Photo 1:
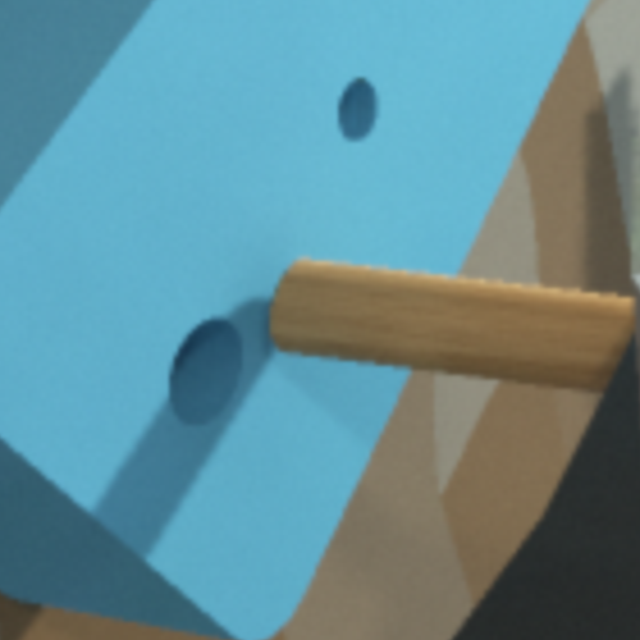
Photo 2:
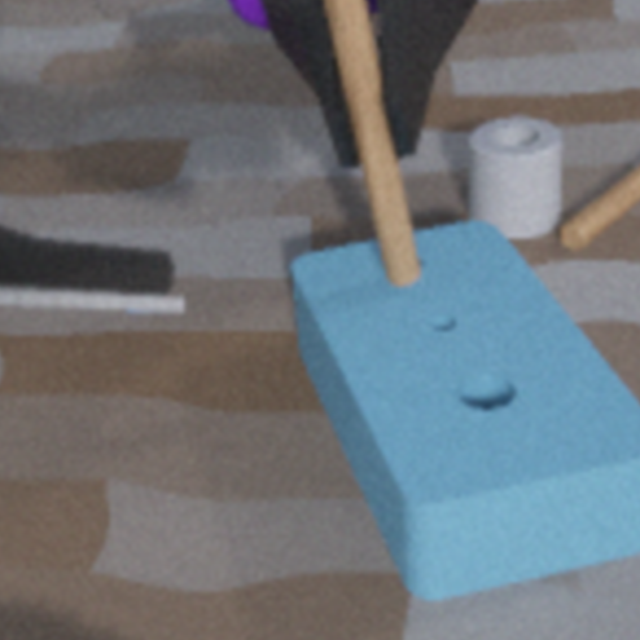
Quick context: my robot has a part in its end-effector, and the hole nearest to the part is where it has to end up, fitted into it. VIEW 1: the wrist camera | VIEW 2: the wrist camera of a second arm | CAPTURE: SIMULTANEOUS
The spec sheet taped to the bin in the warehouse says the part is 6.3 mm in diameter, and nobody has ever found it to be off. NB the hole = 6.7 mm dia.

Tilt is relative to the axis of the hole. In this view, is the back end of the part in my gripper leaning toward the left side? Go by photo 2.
Yes
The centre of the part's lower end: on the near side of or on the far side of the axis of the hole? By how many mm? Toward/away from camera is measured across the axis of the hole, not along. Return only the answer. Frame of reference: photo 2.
Near side, 6.8 mm
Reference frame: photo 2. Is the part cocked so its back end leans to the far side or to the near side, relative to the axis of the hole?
Near side
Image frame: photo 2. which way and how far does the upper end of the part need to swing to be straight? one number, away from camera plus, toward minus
+7°
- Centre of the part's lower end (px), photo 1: (290, 304)
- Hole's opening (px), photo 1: (207, 371)
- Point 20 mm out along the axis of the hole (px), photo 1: (479, 406)
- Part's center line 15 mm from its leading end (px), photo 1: (501, 331)
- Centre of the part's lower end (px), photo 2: (404, 276)
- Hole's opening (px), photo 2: (404, 264)
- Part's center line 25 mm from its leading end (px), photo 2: (379, 163)
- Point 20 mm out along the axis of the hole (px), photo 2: (401, 168)
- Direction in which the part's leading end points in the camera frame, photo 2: [0.25, 0.73, 0.64]
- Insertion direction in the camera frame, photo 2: [0.11, 0.82, 0.57]
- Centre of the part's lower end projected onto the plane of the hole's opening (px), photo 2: (404, 283)
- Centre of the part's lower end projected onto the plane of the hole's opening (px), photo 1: (271, 302)
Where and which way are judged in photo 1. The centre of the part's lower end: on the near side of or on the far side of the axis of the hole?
Far side
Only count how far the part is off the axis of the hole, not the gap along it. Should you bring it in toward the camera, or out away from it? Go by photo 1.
In toward the camera
